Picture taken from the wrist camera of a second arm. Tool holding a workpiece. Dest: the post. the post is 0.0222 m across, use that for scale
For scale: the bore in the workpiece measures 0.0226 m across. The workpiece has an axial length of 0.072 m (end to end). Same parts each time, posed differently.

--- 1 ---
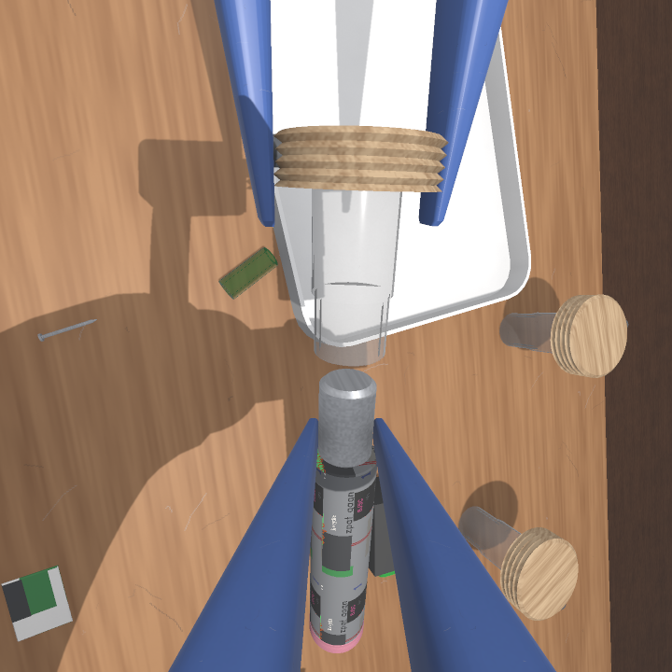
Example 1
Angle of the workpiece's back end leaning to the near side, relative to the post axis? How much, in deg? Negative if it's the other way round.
0
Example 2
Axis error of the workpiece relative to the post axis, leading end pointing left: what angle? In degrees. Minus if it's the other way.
0
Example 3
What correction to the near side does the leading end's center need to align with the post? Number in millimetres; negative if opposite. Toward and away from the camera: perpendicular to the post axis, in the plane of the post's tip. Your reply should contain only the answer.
0.0
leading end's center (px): [349, 350]

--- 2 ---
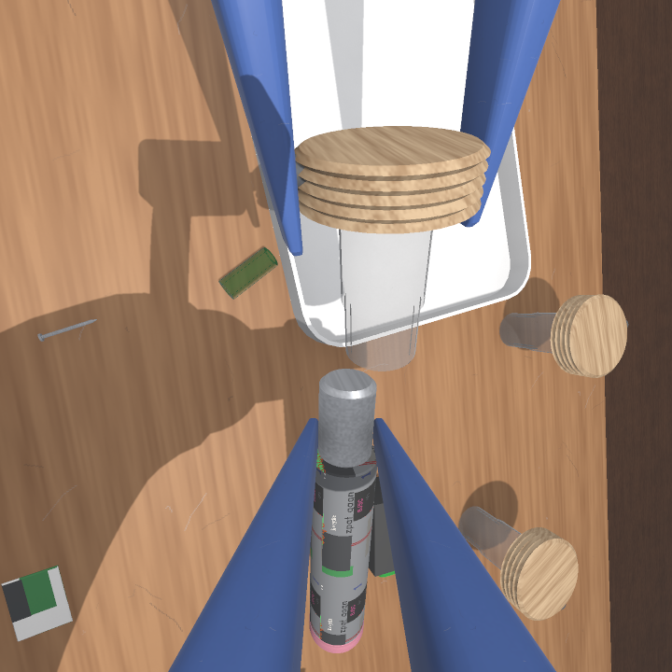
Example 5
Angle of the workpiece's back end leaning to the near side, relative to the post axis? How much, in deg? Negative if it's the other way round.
15
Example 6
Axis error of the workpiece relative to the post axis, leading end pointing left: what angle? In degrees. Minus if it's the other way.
-2
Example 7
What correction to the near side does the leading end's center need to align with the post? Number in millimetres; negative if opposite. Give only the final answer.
4.3
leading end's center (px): [380, 348]

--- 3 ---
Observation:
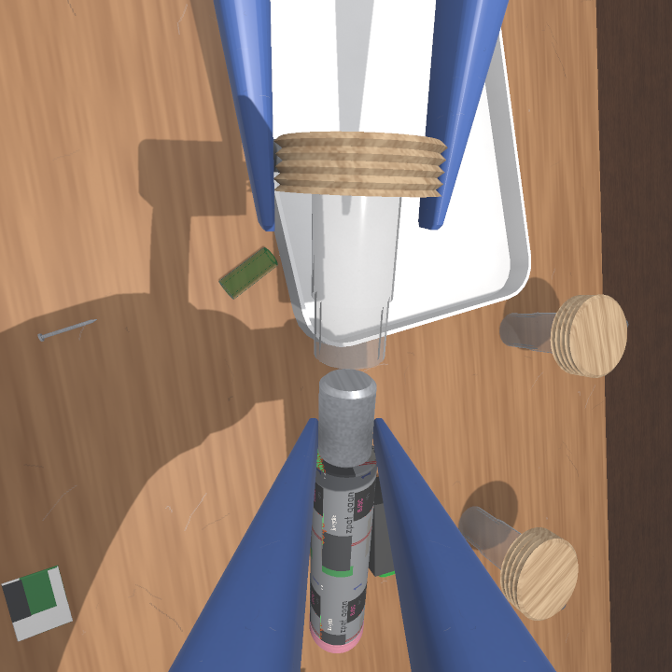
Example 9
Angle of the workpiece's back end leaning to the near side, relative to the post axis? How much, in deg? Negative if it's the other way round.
0
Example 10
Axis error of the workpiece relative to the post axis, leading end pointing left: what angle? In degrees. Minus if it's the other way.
0
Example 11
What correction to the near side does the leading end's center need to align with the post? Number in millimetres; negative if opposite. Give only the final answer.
0.0
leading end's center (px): [349, 353]

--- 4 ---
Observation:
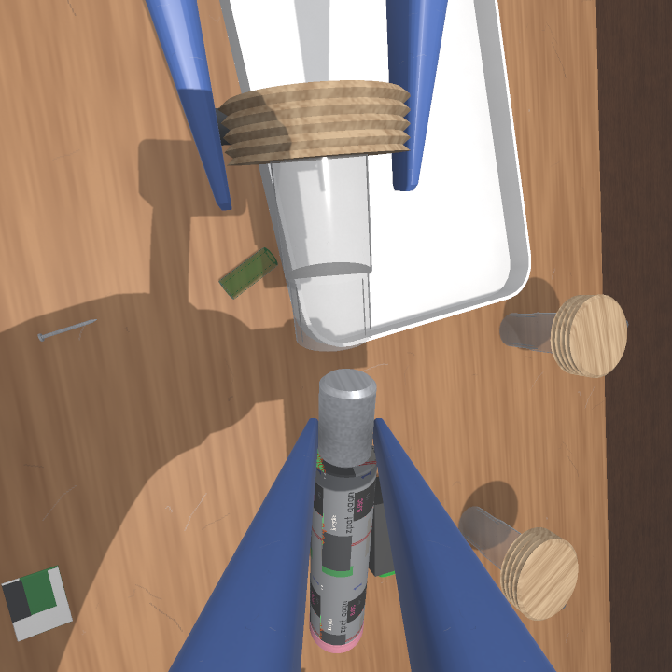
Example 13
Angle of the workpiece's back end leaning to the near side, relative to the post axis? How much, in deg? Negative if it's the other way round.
2
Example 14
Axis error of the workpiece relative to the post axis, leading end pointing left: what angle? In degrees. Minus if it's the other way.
-6
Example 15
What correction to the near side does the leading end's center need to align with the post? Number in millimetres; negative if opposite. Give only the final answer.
-6.1
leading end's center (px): [333, 335]

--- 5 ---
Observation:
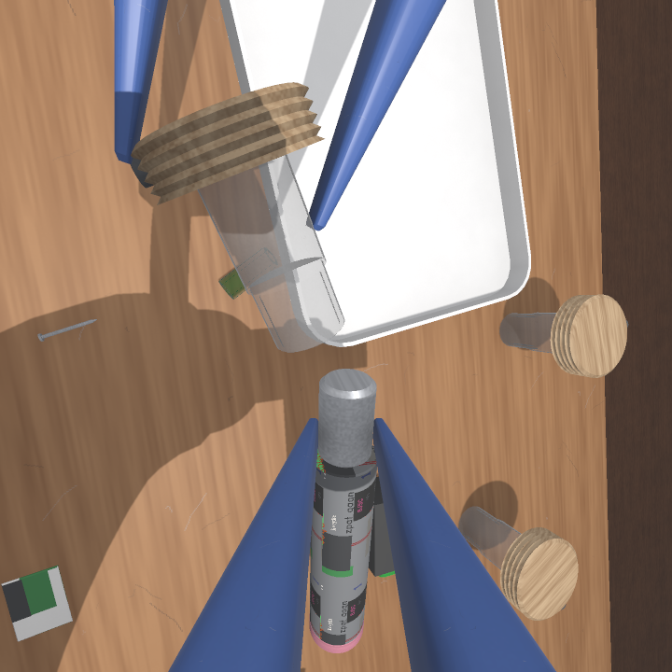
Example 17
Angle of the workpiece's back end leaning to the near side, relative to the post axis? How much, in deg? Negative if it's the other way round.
5
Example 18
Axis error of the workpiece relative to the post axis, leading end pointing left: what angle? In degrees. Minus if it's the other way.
-21
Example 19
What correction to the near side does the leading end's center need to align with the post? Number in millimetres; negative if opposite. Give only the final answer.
-1.5
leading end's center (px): [310, 331]

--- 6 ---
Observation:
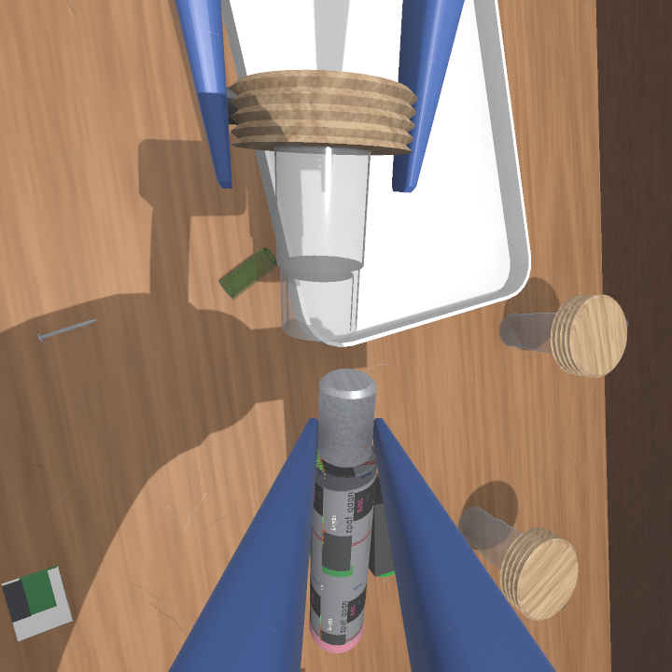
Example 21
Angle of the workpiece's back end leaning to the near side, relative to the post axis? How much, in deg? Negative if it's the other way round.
0
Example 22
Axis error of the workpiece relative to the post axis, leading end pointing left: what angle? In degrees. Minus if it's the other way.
0
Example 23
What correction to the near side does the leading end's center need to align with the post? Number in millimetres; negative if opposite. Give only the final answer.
-4.0
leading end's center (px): [319, 327]

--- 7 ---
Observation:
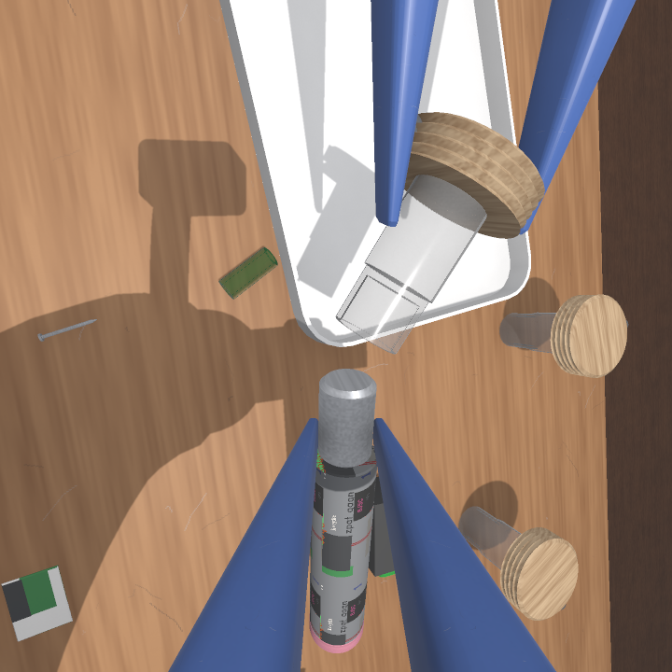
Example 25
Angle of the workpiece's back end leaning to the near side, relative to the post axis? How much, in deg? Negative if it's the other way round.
-15
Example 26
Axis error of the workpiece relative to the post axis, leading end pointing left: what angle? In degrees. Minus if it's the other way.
28
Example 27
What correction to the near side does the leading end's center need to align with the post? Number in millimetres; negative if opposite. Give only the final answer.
2.5
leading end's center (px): [365, 335]

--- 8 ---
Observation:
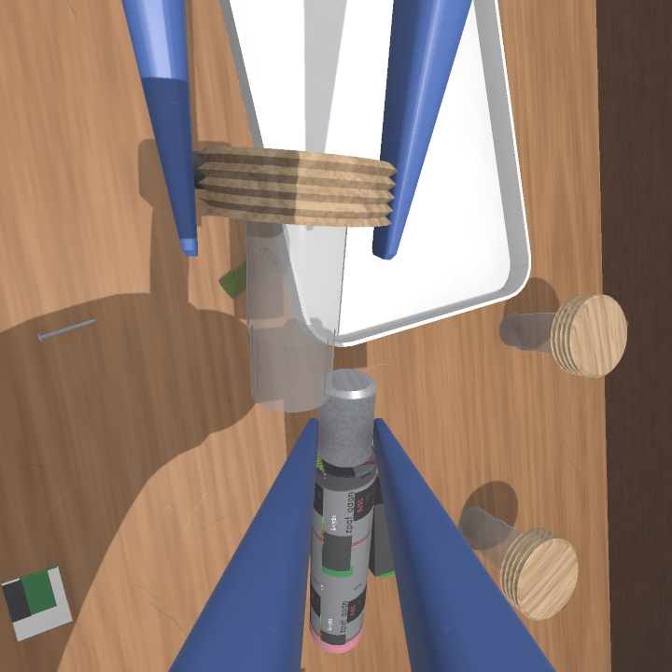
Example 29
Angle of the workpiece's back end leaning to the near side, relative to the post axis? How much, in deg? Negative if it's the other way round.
-1
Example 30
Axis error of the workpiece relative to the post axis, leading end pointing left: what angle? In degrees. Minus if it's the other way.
2
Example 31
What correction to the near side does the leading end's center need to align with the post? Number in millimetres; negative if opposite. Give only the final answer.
-18.1
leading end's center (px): [291, 391]
